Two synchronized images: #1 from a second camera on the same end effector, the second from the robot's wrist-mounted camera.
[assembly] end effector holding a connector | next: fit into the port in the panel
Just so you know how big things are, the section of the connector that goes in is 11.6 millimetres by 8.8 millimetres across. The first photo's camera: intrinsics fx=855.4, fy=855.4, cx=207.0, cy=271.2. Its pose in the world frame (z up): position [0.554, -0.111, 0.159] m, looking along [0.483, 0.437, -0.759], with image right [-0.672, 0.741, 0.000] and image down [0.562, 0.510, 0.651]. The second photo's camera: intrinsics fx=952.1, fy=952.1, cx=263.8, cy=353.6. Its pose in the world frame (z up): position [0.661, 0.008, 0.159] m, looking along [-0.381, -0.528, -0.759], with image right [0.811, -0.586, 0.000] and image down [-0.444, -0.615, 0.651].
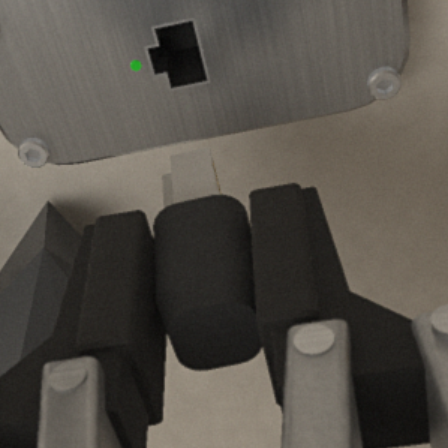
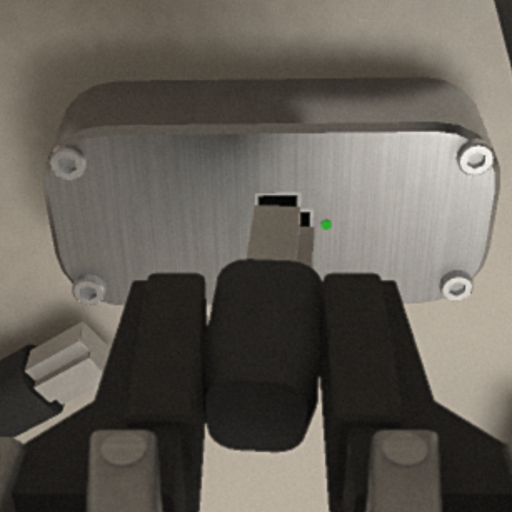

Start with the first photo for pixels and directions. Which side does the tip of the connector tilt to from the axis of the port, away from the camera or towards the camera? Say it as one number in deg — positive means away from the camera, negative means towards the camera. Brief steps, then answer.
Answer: Tip at (197, 179)
30 mm back along its center line: (211, 298)
If it were straight, that would be at (195, 301)
The difference has a component of 2.8 px towards the camera
At about 5.26 px/mm, that's 2.8 / 5.26 = 0.5 mm
Its rear end leans asin(0.5 / 30) = 1° that way, so its tip points away from the camera
=> 1

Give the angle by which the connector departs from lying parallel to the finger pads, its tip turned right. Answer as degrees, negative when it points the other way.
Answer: -4

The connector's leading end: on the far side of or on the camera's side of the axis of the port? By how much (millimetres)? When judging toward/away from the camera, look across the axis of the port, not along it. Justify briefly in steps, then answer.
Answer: The first photo: tip at (197, 179), port at (181, 55)
The second photo: tip at (277, 238), port at (278, 224)
Let g be the gap along the axis, d the offset away from the first photo's camera, and s the offset to the right in the first photo
s ≈ 3.4 mm
In the first photo it looks 19.9 mm out along the axis: 0.45 g + 0.89 d - 0.02 s = 19.9
In the second photo it looks 2.1 mm out along the axis: 0.54 g - 0.81 d - 0.23 s = 2.1
Solving: g = 22.2 mm, d = 11.2 mm
=> far side, 11.2 mm
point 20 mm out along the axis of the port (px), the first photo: (178, 112)
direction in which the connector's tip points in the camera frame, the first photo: [-0.07, -0.64, 0.77]
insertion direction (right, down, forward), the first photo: [0.00, -0.65, 0.76]
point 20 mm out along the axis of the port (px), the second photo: (279, 293)
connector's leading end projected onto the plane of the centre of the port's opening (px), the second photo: (275, 164)
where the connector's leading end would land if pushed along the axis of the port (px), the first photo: (198, 111)
